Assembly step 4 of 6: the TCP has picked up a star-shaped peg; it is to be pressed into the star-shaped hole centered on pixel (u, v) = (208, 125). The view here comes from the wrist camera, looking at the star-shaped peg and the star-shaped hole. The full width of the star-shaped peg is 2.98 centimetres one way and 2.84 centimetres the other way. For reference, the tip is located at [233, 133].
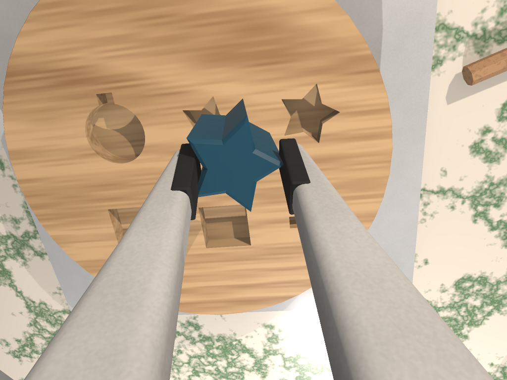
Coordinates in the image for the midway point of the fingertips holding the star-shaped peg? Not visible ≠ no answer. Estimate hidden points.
[239, 155]
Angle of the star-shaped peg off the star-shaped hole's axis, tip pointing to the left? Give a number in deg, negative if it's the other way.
6
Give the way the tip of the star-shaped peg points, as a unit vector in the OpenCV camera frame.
[-0.04, -0.35, 0.94]
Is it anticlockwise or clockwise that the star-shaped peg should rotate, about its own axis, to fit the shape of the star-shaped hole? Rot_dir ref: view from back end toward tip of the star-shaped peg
anticlockwise
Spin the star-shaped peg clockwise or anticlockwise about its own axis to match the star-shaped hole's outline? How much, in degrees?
4° anticlockwise
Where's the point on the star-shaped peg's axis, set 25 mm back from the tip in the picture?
[233, 147]
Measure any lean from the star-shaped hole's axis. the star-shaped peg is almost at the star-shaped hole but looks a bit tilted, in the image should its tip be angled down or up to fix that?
its tip should be angled up.
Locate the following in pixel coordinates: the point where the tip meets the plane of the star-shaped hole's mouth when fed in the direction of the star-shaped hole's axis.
[241, 116]
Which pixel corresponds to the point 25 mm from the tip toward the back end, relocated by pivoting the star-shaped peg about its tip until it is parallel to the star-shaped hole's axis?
[225, 150]
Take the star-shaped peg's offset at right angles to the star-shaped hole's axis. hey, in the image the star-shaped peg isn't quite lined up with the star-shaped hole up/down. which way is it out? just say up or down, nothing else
up
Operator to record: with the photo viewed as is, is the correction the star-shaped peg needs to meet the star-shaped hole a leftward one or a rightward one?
Leftward
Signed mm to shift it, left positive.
18.1 mm
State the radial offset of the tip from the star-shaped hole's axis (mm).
18.9
